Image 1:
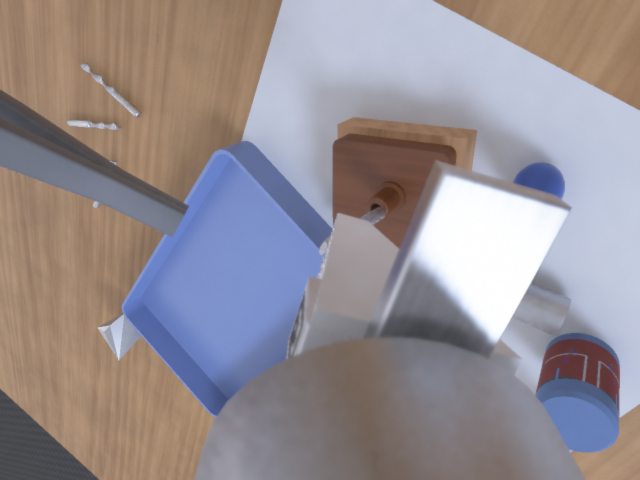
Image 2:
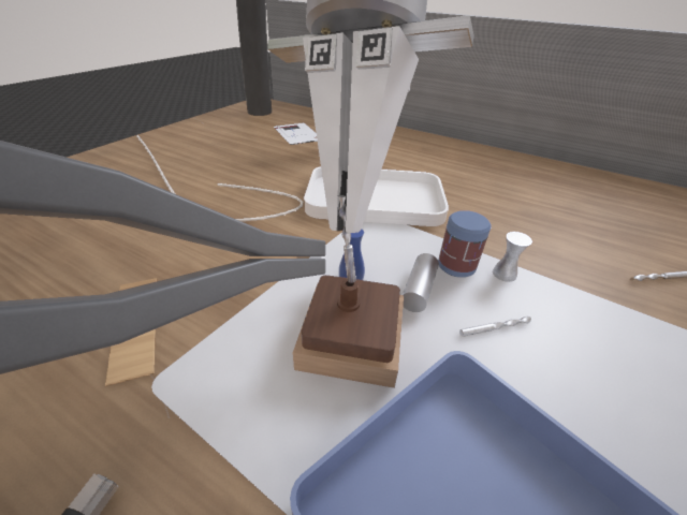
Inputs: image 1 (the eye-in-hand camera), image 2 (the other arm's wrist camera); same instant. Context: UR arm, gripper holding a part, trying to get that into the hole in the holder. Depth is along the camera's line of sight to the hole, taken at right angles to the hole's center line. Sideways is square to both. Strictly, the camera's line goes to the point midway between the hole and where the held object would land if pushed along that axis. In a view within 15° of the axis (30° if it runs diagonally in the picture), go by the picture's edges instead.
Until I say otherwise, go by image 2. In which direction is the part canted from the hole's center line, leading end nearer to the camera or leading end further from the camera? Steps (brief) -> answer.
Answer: If it were straight, the part would be seen about 48° from end-on
It's seen about 53° from end-on
Its back end leans 53 - 48 = 5° further from the camera, so its leading end points nearer to the camera
=> nearer
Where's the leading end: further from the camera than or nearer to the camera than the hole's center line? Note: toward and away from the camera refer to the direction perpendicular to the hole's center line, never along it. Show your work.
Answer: Image 2: leading end at (351,280), hole at (349,283)
Image 1: leading end at (380,212), hole at (376,209)
Let g be the gap along the axis, d the offset away from image 2's camera, and s the offset to the right in image 2
s ≈ 1.3 mm
In image 2 it looks 1.9 mm out along the axis: 0.74 g + 0.67 d = 1.9
In image 1 it looks -0.5 mm out along the axis: 0.53 g - 0.65 d + 0.55 s = -0.5
Solving: g = 0.5 mm, d = 2.3 mm
=> further
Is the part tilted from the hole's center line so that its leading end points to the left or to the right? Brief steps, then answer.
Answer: Leading end at (351,280)
50 mm back along its center line: (343,210)
If it were straight, that would be at (356,213)
The difference has a component of 13.4 px to the left
At about 1.79 px/mm, that's 13.4 / 1.79 = 7.5 mm
Its back end leans asin(7.5 / 50) = 9° that way, so its leading end points to the right
=> right
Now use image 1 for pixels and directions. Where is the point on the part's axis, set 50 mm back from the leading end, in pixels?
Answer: (333,241)
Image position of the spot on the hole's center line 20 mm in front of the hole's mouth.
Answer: (356,225)
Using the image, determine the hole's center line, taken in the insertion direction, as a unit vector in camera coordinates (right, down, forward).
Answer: [0.50, -0.40, 0.77]
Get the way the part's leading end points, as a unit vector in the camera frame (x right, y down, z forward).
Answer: [0.45, -0.26, 0.86]
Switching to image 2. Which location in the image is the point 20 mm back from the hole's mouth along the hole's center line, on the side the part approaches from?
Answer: (351,259)
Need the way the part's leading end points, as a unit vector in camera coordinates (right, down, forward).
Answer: [0.11, 0.83, 0.55]
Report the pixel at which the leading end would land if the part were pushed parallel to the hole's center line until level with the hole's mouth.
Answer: (351,281)
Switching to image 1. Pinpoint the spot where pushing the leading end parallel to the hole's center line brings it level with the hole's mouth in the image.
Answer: (380,212)
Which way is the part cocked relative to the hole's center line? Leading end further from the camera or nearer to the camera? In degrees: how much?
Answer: further, 9°
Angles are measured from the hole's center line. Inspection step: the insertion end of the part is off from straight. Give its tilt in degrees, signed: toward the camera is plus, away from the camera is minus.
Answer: -9°
